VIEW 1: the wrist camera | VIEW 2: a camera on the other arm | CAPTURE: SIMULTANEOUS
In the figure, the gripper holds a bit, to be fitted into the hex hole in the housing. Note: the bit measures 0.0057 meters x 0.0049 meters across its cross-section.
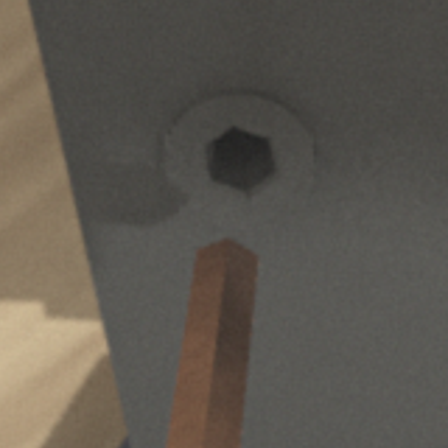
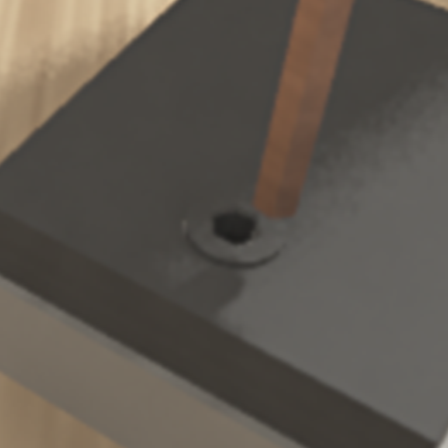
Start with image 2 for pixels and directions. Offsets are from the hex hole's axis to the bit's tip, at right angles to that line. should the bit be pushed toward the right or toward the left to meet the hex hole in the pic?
toward the left
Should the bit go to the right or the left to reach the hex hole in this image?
The left
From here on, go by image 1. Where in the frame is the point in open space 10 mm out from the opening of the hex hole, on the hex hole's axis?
[233, 225]
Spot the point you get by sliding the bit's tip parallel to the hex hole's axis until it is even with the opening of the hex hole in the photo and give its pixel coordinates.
[231, 215]
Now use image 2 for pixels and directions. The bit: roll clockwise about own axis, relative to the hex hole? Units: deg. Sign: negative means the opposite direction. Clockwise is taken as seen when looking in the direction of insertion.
14
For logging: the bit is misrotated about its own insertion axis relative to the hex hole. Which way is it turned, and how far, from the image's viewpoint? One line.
clockwise 14 degrees
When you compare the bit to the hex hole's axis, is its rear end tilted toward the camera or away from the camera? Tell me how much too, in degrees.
Toward, 1°
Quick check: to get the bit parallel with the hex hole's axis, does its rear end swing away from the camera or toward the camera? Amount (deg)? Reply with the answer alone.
Away, 1°
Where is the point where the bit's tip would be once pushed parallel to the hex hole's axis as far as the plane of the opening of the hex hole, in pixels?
[264, 249]
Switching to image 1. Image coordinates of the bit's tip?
[226, 265]
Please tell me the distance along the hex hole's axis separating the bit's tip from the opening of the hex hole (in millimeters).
8 mm
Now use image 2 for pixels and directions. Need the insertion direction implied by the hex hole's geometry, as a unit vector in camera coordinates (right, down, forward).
[0.02, 0.72, 0.70]
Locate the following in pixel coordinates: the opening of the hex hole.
[235, 225]
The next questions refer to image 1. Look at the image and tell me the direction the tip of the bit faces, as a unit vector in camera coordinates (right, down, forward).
[0.07, -0.45, 0.89]
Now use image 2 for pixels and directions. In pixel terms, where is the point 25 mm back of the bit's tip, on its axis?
[316, 38]
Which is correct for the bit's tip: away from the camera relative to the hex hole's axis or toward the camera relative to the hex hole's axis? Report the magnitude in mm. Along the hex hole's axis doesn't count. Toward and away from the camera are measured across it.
Toward, 3 mm
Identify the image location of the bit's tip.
[275, 204]
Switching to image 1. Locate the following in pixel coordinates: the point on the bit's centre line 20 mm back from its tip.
[207, 421]
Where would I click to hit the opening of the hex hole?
[239, 162]
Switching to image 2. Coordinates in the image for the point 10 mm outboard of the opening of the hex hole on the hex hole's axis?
[247, 167]
